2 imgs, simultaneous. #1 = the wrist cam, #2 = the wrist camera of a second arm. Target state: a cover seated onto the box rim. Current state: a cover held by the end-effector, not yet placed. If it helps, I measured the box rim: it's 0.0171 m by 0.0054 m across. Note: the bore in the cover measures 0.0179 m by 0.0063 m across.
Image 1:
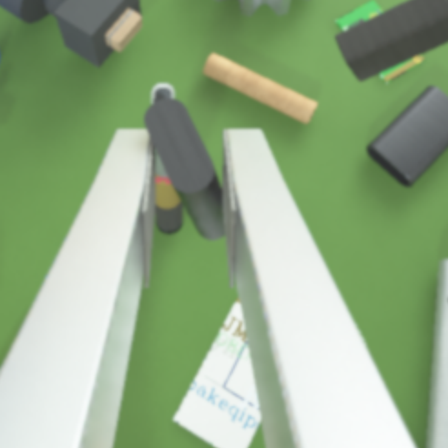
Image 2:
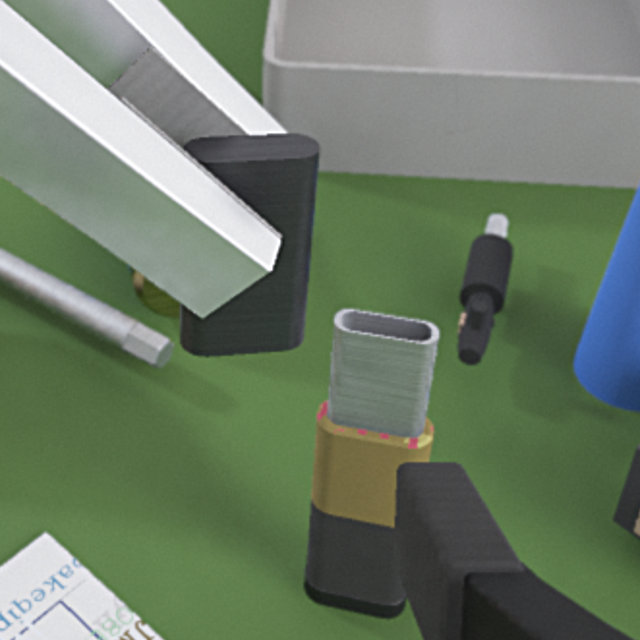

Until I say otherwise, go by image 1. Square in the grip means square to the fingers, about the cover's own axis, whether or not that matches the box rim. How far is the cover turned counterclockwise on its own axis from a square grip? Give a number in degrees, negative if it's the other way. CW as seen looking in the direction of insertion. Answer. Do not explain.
24

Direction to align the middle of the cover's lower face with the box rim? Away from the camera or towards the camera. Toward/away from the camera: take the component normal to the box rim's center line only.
away

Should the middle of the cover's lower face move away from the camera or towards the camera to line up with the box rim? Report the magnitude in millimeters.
22.6 mm away

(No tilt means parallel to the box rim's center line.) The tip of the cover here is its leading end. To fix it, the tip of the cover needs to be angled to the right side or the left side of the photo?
It needs to be angled to the left side.

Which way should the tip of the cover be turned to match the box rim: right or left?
Left

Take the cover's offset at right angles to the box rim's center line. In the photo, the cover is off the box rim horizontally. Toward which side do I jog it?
The left side

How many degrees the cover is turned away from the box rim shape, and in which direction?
24° counterclockwise

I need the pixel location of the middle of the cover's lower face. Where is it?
(202, 199)

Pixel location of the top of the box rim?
(162, 114)

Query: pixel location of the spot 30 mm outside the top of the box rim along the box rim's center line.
(157, 54)

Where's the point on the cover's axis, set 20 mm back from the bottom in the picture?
(190, 170)

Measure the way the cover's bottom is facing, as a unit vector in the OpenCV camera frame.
[0.15, 0.44, 0.88]

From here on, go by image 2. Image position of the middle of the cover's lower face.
(241, 339)

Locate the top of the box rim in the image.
(386, 326)

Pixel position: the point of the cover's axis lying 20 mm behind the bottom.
(247, 233)

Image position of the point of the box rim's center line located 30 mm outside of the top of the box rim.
(403, 179)

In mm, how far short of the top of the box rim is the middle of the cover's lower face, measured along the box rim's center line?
1.1 mm

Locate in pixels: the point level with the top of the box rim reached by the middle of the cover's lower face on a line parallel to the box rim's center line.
(241, 344)

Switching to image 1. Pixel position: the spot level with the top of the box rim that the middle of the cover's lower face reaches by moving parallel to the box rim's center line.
(202, 200)

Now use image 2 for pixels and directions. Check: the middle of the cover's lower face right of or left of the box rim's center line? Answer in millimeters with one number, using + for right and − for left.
-23.3

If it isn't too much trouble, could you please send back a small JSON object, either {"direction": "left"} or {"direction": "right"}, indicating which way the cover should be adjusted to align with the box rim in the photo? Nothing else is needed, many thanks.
{"direction": "right"}

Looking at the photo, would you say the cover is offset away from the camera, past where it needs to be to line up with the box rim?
No

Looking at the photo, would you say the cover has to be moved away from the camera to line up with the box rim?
Yes
